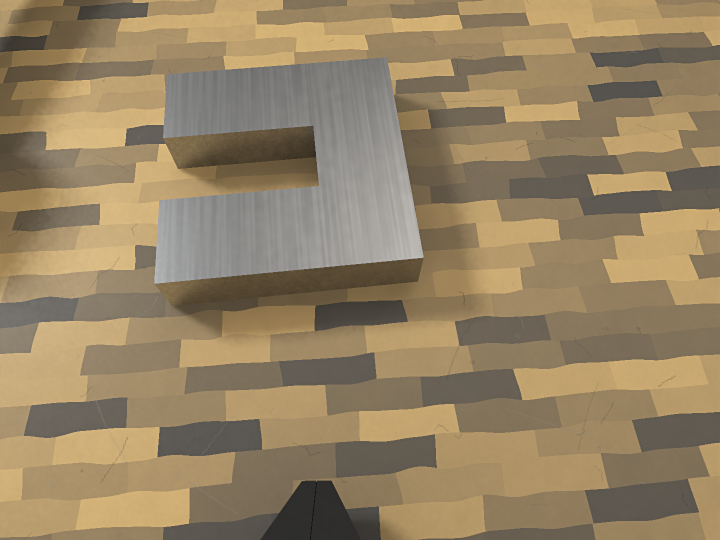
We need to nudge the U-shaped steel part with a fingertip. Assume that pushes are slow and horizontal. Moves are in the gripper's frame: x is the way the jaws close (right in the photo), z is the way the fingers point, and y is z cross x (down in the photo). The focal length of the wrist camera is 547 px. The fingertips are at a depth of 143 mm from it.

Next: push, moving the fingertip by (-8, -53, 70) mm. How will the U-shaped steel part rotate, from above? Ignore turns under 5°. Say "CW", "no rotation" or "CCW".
no rotation
